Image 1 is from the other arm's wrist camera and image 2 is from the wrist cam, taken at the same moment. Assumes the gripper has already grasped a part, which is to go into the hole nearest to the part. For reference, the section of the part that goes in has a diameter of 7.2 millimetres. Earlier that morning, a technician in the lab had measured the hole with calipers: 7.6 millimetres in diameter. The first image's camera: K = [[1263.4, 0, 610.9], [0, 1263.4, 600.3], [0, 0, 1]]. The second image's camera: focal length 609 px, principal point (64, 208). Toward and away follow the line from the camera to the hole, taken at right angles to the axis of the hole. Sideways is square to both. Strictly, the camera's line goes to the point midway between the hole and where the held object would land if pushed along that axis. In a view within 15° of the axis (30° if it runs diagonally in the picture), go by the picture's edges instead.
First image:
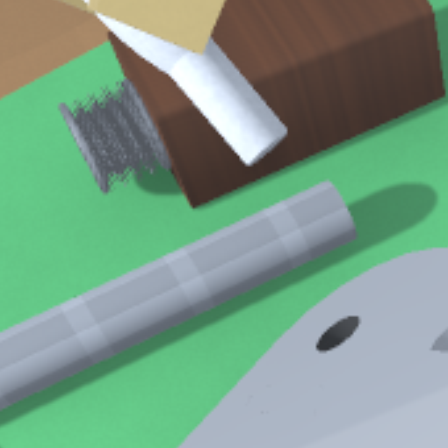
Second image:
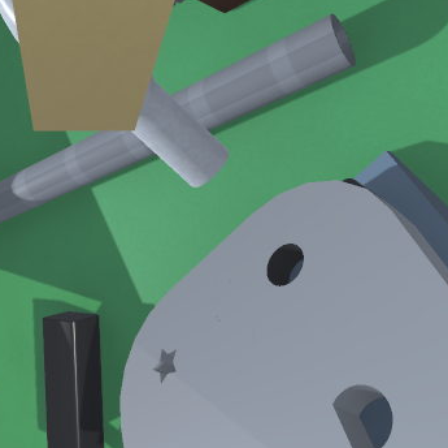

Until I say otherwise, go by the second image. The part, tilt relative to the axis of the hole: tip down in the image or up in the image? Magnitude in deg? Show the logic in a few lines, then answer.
Tip at (210, 169)
10 mm back along its center line: (160, 122)
If it were straight, that would be at (156, 137)
The difference has a component of 15.6 px up in the image
At about 7.41 px/mm, that's 15.6 / 7.41 = 2.1 mm
Its tail end leans asin(2.1 / 10) = 12° that way, so its tip points down in the image
Final answer: 12 deg down

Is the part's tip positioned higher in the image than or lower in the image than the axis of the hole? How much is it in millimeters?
7.0 mm higher

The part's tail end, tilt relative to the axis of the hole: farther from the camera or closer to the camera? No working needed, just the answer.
Farther

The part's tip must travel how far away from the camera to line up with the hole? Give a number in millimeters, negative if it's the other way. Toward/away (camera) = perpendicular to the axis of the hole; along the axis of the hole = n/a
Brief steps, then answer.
The second image: tip at (210, 169), hole at (284, 264)
The first image: tip at (268, 148), hole at (337, 333)
Let g be the gap along the axis, d the offset away from the second image's camera, and s the offset downward in the second image
s ≈ -7.0 mm
In the second image it looks 15.0 mm out along the axis: 0.73 g + 0.68 d + 0.03 s = 15.0
In the first image it looks 8.2 mm across the axis (right is positive): -0.75 d - 0.66 s = 8.2
Solving: g = 25.3 mm, d = -4.8 mm
Final answer: 4.8
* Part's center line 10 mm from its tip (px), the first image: (214, 85)
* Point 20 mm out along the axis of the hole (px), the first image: (247, 220)
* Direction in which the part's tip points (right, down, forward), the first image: [0.61, 0.72, 0.33]
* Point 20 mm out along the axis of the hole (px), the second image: (195, 215)
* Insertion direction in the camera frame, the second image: [0.83, 0.41, 0.39]
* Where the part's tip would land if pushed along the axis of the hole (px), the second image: (326, 238)
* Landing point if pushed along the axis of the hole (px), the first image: (378, 294)

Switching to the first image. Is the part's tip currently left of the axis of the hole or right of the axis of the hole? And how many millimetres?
8.1 mm right

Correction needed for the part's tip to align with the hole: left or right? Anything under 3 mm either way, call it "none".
Left
